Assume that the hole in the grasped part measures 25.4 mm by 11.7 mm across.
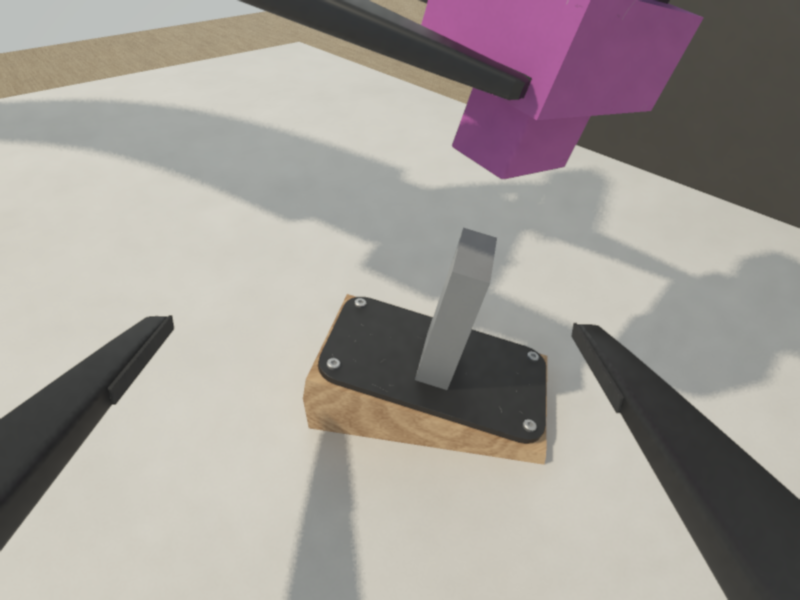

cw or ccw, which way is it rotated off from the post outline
cw
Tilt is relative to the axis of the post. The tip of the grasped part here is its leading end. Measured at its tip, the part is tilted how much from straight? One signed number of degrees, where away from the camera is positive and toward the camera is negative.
-4°
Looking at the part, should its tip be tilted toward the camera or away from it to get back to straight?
away
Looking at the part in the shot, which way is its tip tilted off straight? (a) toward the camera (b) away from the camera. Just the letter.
a
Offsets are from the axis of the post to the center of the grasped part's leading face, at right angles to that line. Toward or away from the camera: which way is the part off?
Away from the camera
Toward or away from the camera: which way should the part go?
Toward the camera
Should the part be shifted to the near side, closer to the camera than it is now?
Yes
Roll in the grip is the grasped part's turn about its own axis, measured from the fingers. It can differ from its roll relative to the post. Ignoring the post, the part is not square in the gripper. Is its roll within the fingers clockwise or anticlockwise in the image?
Clockwise
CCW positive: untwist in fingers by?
+17°
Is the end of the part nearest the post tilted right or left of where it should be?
left
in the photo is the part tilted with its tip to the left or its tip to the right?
left
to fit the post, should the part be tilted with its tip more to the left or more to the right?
right
